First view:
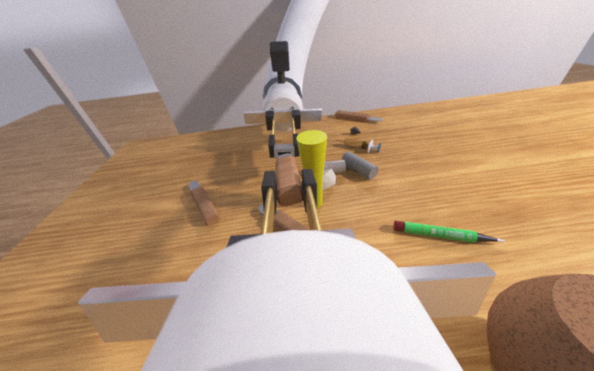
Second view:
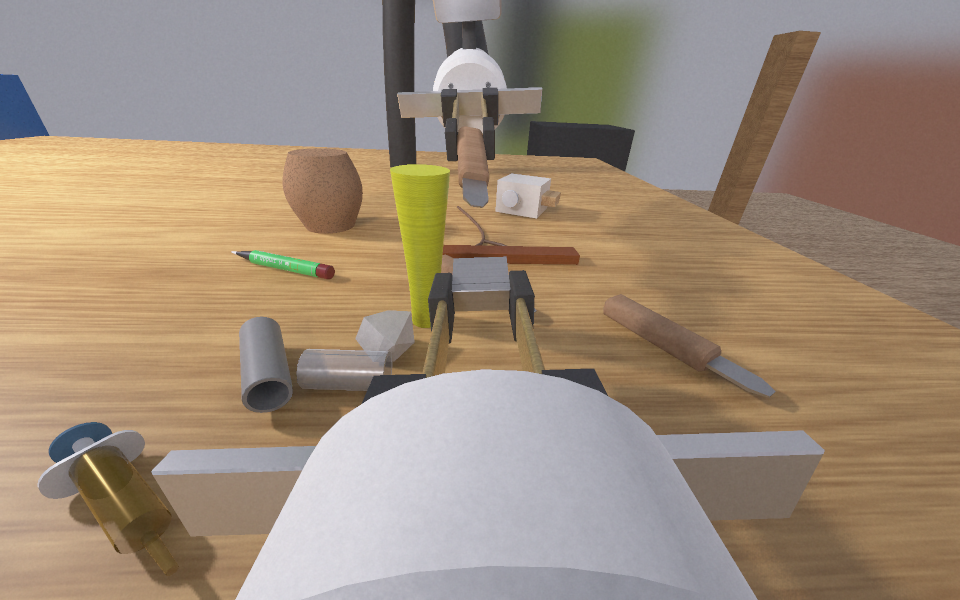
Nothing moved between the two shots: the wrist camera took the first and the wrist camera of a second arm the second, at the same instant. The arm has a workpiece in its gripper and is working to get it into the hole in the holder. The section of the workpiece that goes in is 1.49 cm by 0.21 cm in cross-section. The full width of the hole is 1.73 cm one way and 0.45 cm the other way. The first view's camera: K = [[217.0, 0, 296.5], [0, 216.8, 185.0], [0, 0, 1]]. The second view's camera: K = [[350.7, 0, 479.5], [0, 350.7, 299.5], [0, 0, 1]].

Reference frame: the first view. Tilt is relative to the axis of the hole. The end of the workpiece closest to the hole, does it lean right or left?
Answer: It leans left.
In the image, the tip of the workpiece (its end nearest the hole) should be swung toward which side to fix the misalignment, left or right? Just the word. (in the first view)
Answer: right
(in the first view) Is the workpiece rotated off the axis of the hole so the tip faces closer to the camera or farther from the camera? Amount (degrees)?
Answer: 1° farther
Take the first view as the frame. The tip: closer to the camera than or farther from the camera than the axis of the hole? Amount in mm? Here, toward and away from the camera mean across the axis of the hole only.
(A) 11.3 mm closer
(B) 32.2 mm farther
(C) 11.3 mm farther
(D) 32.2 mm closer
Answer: A
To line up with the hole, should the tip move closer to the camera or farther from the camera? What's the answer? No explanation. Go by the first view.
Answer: Farther
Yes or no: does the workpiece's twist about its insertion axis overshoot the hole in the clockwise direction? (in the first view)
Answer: No
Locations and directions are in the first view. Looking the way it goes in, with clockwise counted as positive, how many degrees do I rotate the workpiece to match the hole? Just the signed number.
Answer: +13
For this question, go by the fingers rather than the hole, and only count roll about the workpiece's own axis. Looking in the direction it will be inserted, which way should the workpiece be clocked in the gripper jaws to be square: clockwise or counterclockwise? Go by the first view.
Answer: Clockwise
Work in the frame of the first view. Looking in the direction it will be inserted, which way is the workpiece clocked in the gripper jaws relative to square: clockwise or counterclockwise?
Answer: Counterclockwise
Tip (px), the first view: (284, 154)
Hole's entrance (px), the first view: (284, 153)
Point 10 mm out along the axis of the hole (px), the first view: (284, 155)
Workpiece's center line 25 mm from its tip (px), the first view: (285, 161)
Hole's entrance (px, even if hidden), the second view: (480, 267)
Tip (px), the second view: (476, 206)
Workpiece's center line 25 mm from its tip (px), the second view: (474, 185)
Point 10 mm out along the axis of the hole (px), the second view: (479, 255)
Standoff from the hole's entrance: 40.7 mm
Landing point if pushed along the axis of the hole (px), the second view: (477, 249)
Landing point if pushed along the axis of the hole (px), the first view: (284, 145)
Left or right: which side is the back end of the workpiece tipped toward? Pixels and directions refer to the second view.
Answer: Left
